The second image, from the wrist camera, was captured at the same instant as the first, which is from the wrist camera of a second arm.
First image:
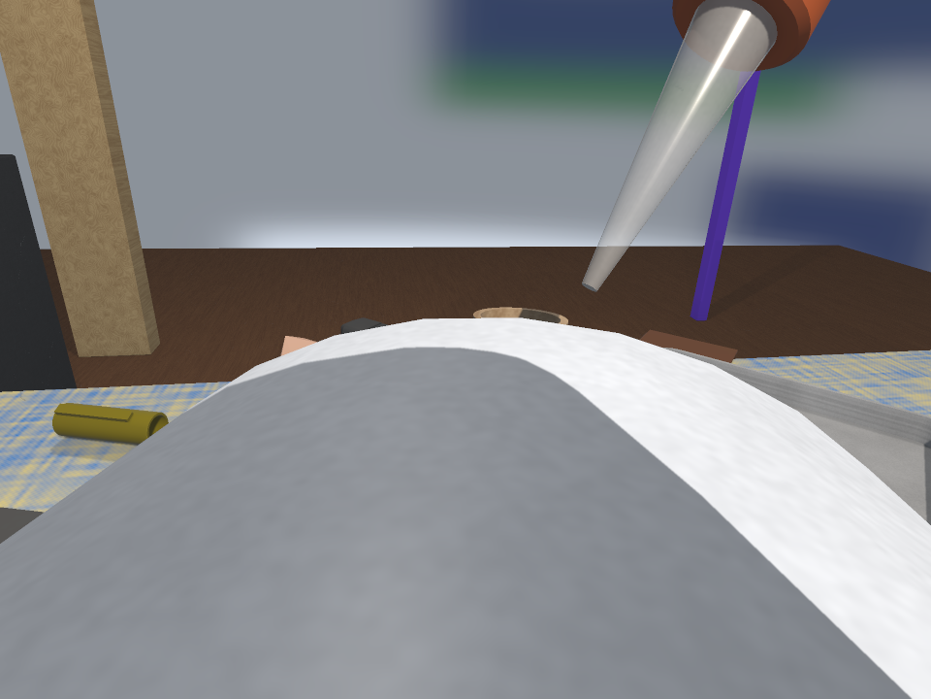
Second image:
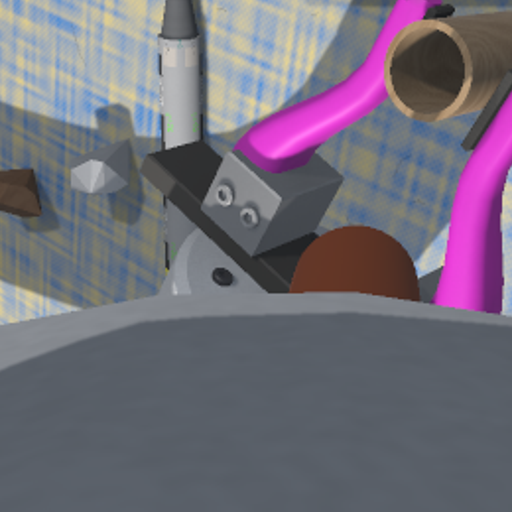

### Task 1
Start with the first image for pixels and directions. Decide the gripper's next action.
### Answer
Tilt the gripped dispenser's tail end 24° to the left and 20° nearer to the camera, pivoting on its tip. Move the gripped dispenser 10.4 mm to the left and 26.9 mm further from the camera. Then guide it straight in.
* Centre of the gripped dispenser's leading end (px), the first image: (589, 287)
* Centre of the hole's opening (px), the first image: (520, 317)
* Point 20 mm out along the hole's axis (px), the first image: (528, 209)
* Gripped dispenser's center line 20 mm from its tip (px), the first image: (660, 160)
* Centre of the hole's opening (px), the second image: (426, 71)
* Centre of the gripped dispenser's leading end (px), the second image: (359, 228)
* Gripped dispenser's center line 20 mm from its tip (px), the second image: (357, 253)
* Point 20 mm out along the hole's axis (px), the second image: (369, 81)
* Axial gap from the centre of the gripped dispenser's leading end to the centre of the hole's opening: 10.6 mm
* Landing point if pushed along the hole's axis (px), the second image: (388, 217)
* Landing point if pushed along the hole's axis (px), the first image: (581, 361)
